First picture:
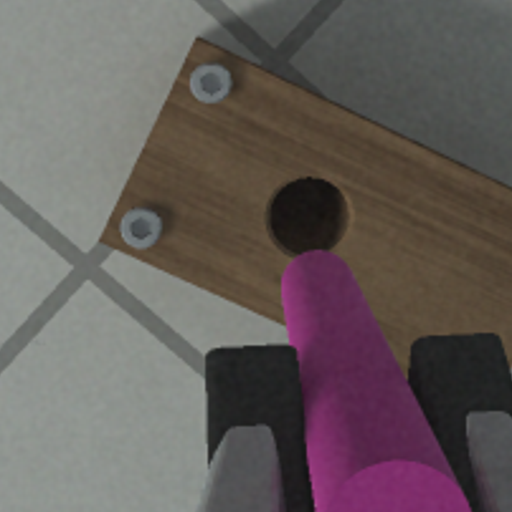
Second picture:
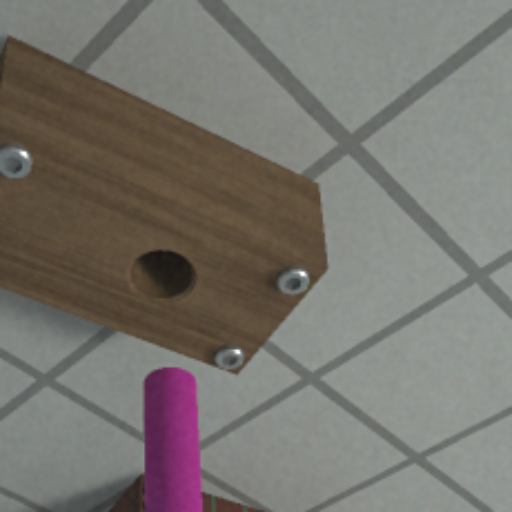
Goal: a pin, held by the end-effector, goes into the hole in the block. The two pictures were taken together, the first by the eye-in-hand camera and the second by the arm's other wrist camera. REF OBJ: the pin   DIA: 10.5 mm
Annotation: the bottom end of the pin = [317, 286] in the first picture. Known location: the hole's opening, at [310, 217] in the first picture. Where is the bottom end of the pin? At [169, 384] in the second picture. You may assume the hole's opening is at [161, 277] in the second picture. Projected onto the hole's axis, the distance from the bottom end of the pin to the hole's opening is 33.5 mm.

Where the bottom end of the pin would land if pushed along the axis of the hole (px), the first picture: [299, 239]
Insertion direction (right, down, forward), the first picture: [-0.07, -0.11, 0.99]
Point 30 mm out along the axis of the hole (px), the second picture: [160, 383]
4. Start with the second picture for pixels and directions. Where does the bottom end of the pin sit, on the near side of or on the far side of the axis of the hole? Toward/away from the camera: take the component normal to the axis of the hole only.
Near side
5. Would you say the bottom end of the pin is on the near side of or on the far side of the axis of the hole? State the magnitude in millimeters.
Near side, 4 mm
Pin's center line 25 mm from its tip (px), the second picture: [173, 491]
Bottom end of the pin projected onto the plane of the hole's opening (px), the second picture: [170, 264]
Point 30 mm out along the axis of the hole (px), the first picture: [328, 254]
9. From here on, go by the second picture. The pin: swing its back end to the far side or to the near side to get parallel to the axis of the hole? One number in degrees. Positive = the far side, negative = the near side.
-2
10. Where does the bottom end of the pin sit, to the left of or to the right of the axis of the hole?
Right
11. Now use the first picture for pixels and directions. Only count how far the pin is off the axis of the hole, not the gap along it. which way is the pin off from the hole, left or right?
left
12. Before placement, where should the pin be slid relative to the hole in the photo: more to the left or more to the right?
It should be slid more to the right.
